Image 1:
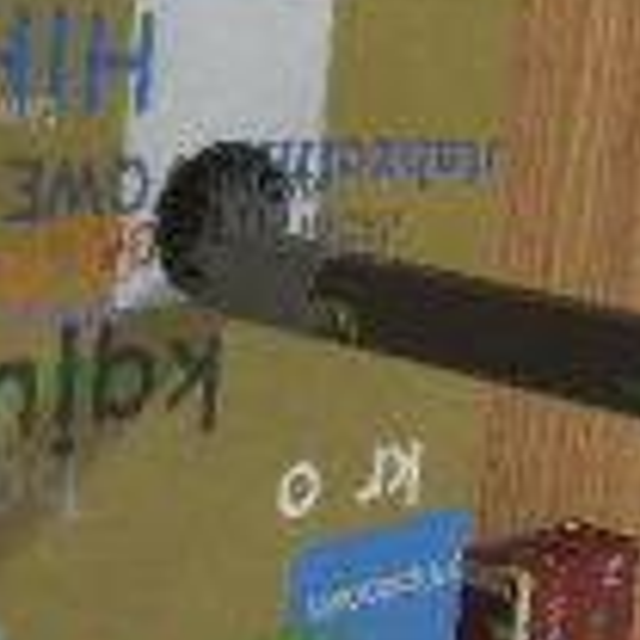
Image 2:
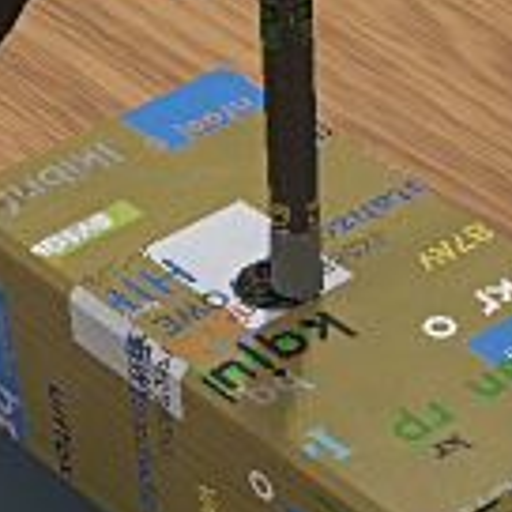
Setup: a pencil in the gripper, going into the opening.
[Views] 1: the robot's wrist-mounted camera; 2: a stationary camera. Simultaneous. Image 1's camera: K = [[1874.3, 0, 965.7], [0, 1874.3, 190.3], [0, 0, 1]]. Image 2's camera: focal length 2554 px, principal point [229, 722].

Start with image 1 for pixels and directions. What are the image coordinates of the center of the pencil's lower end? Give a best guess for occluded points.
[235, 270]

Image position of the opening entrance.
[225, 223]

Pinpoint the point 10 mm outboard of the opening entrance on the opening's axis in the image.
[314, 242]

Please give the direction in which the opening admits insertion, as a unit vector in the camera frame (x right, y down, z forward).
[-0.88, -0.15, 0.44]

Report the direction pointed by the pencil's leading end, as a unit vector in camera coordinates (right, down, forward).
[-0.88, -0.15, 0.44]

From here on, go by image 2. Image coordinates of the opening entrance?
[278, 283]

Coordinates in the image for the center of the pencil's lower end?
[297, 287]

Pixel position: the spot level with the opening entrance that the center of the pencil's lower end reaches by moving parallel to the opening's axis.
[297, 293]

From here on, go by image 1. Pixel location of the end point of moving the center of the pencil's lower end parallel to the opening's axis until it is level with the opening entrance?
[226, 268]

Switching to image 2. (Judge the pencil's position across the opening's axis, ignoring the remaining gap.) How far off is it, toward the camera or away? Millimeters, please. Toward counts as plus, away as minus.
+3 mm

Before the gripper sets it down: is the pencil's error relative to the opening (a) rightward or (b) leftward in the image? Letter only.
a

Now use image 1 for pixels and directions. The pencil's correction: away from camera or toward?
Toward the camera.

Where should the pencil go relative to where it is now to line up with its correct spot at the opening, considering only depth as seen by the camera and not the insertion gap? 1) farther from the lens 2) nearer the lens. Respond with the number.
2
